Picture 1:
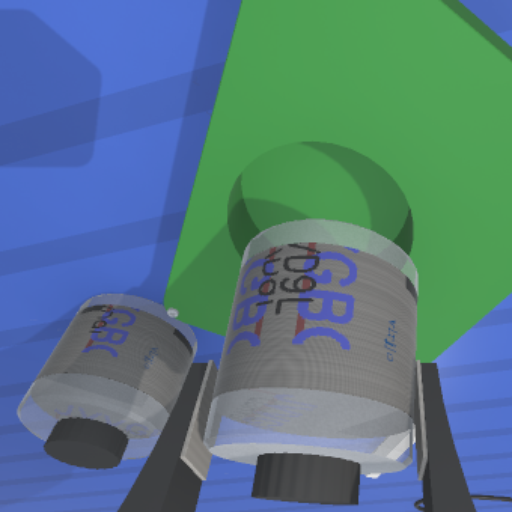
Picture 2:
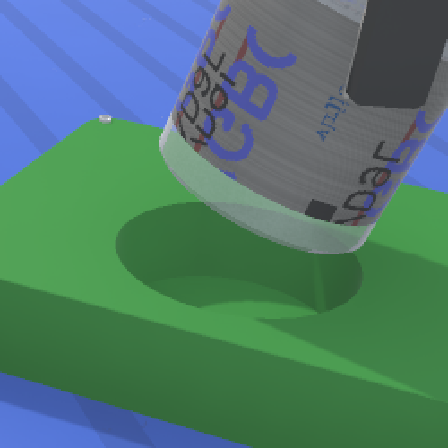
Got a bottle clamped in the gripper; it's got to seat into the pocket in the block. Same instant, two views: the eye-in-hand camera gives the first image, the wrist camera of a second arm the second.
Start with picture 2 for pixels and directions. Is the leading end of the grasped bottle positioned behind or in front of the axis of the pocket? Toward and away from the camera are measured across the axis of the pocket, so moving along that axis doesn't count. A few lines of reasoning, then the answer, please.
Picture 2: leading end at [260, 192], pocket at [239, 254]
Picture 1: leading end at [332, 274], pocket at [322, 236]
Let g be the gap along the axis, d the offset away from picture 2's camera, and s the offset to the right in picture 2
s ≈ 2.9 mm
In picture 2 it looks 18.0 mm out along the axis: 0.9 g + 0.44 d = 18.0
In picture 1 it looks 5.8 mm across the axis (right is positive): 0.99 d - 0.14 s = 5.8
Solving: g = 16.9 mm, d = 6.3 mm
=> Behind
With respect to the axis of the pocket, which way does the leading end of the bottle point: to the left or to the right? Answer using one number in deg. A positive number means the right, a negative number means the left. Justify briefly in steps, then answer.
Leading end at [260, 192]
50 mm back along its center line: [349, 23]
If it were straight, that would be at [294, 8]
The difference has a component of 57.3 px to the right
At about 3.94 px/mm, that's 57.3 / 3.94 = 14.5 mm
Its back end leans asin(14.5 / 50) = 17° that way, so its leading end points to the left
=> -17
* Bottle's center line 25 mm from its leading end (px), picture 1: [325, 334]
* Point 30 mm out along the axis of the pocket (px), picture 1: [315, 287]
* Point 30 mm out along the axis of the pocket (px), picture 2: [256, 155]
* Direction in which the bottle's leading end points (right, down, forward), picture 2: [-0.39, 0.73, 0.56]
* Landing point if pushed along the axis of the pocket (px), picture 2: [250, 246]
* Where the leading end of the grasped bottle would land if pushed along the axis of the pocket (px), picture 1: [335, 247]
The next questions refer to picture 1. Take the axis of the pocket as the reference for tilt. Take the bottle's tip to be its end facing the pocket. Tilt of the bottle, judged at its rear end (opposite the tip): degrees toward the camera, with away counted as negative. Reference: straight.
-17°
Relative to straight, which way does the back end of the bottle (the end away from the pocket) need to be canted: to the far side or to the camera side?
Camera side
